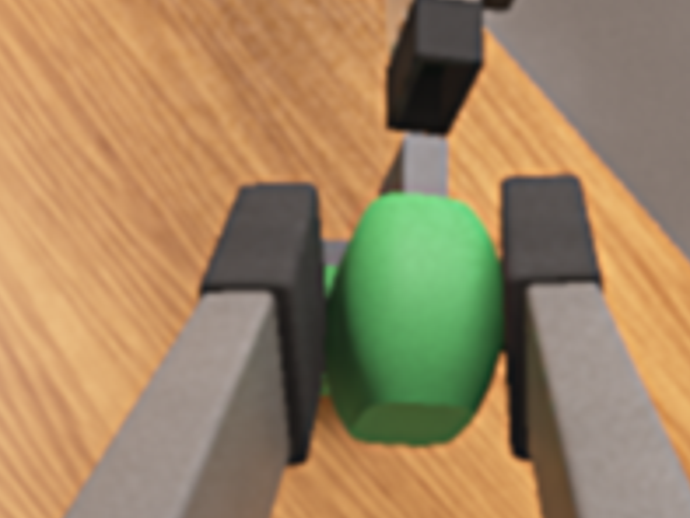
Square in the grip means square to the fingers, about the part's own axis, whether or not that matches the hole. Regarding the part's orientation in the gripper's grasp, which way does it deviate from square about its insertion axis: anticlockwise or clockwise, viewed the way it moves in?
Clockwise
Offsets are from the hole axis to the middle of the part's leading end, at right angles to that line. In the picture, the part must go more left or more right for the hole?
More right
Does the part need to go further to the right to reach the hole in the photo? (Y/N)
Y
